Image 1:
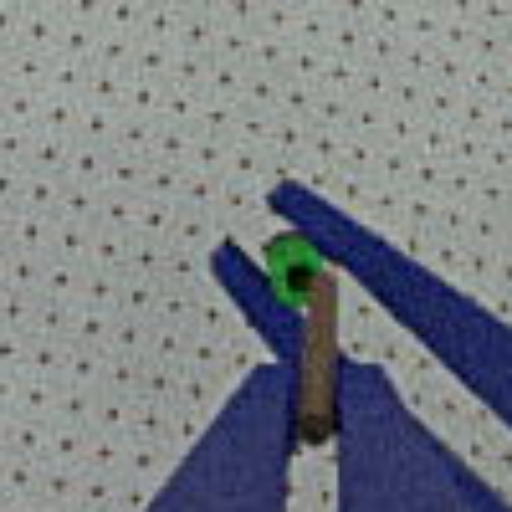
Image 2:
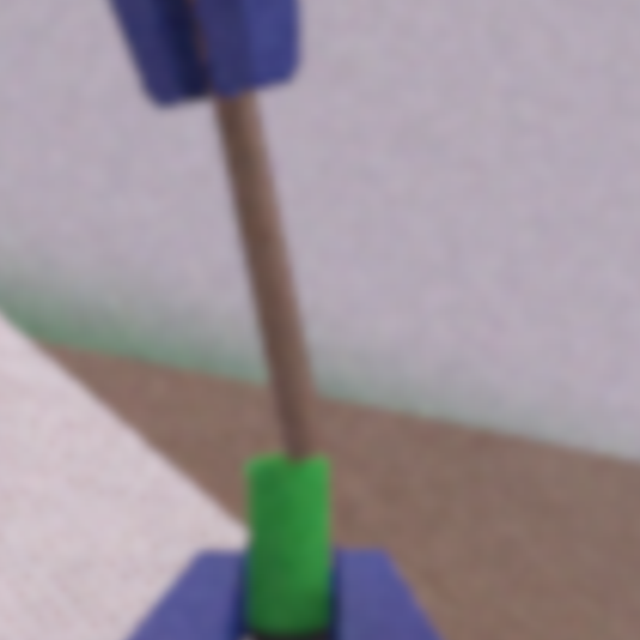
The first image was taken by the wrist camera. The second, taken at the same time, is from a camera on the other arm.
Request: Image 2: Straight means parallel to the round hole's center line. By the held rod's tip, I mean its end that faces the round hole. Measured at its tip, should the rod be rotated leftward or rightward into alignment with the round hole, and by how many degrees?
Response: Leftward, 10.6°
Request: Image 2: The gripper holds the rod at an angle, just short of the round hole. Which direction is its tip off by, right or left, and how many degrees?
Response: Right, 10.6 degrees
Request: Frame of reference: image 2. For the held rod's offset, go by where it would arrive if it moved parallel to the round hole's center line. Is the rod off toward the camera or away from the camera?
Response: toward the camera
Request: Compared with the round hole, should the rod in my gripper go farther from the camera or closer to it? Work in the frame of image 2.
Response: It should go farther from the camera.
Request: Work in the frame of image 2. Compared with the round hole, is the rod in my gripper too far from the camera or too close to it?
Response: It's too close to the camera.
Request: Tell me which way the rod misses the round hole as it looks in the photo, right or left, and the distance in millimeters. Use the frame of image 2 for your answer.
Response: Right, 1.9 millimeters
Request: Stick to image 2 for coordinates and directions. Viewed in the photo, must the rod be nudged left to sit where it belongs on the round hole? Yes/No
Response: Yes
